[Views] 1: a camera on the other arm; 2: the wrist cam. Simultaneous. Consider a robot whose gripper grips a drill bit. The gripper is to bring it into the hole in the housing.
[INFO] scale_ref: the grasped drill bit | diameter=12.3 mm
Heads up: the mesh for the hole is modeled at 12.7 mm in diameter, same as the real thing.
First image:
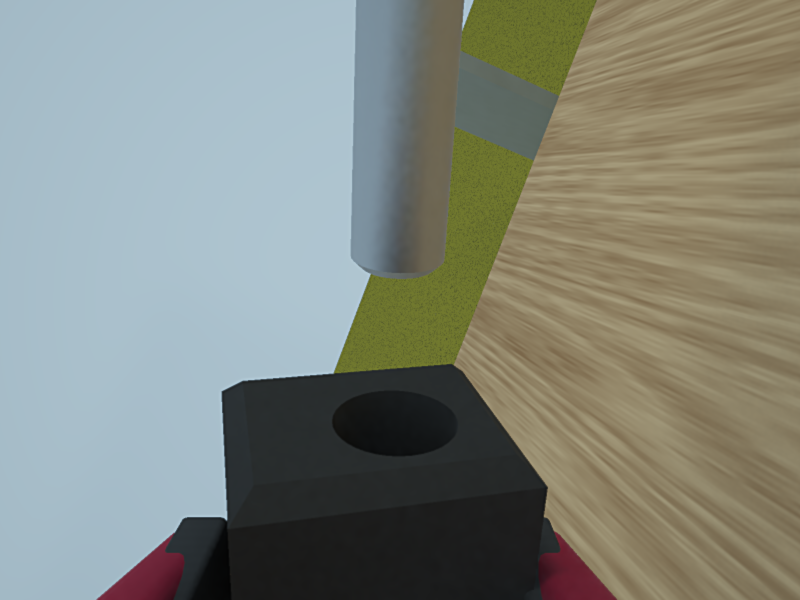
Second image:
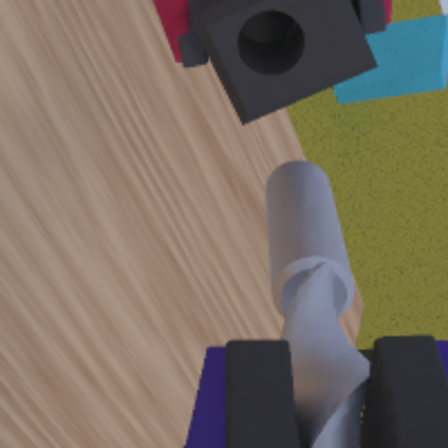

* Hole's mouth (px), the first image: (395, 420)
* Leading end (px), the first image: (397, 265)
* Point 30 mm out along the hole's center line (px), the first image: (408, 113)
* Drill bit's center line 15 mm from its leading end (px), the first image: (402, 151)
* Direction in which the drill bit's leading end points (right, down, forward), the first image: [-0.05, 0.92, 0.39]
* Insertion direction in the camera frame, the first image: [-0.04, 0.93, 0.36]
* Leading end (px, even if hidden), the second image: (297, 187)
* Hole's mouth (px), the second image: (271, 43)
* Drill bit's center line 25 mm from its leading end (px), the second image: (306, 250)
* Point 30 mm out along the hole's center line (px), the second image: (281, 98)
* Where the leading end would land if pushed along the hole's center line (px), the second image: (294, 170)
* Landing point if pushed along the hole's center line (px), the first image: (394, 318)
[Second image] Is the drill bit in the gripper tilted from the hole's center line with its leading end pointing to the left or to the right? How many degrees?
0 degrees
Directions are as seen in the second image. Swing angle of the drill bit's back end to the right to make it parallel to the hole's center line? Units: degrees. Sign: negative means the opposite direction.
0
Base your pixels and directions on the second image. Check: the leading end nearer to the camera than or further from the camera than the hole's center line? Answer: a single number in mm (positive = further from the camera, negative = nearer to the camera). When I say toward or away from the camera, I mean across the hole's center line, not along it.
+26.6
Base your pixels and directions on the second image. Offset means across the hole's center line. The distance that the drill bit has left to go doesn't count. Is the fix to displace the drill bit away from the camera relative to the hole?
No
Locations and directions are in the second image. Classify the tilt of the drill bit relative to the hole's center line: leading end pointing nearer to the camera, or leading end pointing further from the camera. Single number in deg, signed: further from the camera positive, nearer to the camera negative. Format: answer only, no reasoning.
+2
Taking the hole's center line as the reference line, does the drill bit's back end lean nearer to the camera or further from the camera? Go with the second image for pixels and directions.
Nearer
